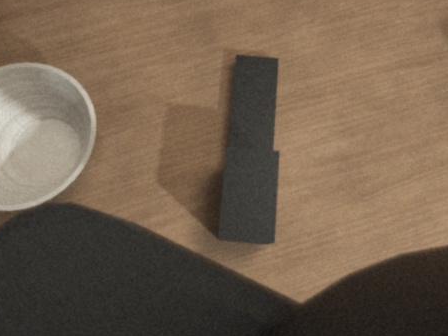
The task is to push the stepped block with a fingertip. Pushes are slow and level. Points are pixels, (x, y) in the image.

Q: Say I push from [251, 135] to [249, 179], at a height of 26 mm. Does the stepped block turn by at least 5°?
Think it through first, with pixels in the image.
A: In the image, it goes mostly down.
The center of mass is at [249, 173].
The push's line passes through the center of mass.
Pushing down, through the center of mass, slides it with almost no turn.
Answer: No
